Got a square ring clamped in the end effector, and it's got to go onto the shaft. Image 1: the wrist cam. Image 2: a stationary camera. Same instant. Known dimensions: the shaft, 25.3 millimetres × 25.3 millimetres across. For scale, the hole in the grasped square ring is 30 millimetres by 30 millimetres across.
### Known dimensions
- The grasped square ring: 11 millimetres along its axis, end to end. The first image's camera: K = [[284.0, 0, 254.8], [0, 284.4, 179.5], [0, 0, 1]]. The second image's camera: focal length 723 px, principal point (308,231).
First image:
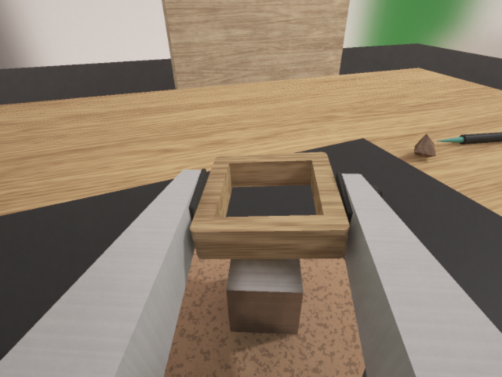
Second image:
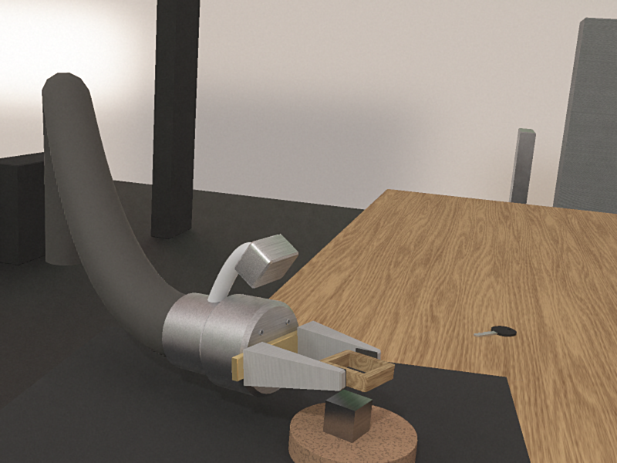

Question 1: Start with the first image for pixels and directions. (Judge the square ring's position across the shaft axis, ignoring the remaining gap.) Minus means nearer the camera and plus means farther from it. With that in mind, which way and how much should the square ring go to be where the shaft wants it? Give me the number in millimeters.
-4.1 mm

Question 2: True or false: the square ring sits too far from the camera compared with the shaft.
True

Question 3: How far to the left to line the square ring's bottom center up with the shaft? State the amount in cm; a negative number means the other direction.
0.15

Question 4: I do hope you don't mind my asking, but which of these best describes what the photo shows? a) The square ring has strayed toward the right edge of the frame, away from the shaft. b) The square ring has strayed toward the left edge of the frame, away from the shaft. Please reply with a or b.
a

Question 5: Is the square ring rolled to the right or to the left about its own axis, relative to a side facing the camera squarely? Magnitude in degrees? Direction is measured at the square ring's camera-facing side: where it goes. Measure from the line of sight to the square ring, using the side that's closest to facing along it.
Left, 3°
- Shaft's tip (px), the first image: (265,261)
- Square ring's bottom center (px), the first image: (270,211)
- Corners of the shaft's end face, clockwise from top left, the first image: (234,235), (297,237), (303,292), (226,290)
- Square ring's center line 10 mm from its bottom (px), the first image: (269,187)
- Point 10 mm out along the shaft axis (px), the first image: (265,241)
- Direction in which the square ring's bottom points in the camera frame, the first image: [0.08, 0.84, 0.54]
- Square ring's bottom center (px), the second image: (355,376)
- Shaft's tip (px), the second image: (349,399)
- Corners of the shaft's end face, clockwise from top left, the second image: (325,400), (343,389), (372,399), (355,411)
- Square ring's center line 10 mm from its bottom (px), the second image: (356,363)
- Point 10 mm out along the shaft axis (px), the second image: (350,387)
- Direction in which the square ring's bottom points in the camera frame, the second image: [-0.11, 0.98, 0.16]
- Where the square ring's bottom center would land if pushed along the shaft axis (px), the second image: (352,402)
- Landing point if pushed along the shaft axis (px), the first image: (269,252)

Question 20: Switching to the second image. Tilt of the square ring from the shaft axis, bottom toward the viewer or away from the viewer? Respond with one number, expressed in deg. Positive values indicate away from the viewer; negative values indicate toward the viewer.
-4

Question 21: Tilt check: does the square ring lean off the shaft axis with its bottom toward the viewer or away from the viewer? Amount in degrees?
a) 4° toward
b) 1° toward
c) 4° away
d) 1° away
a
